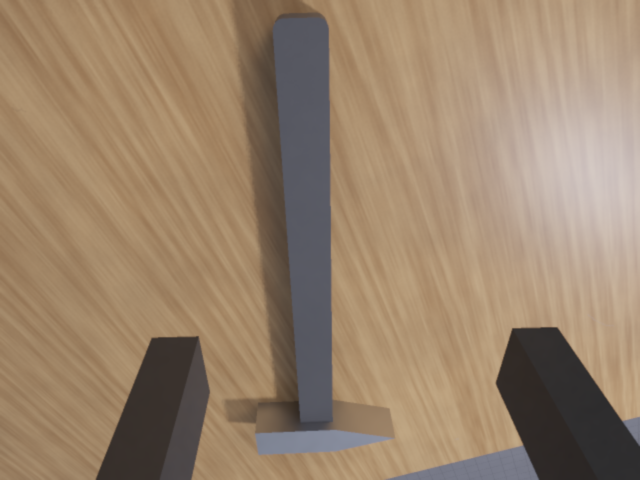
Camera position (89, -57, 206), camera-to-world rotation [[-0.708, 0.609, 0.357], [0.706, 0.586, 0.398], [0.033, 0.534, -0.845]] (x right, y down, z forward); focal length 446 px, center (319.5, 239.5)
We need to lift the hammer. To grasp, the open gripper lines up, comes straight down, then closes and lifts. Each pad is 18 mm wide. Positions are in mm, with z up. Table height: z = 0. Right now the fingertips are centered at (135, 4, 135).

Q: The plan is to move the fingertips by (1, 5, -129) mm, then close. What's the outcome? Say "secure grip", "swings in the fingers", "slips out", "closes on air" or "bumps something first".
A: swings in the fingers

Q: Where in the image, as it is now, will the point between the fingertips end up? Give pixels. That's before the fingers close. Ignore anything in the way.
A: (333, 157)

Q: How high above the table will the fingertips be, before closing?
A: 6 mm
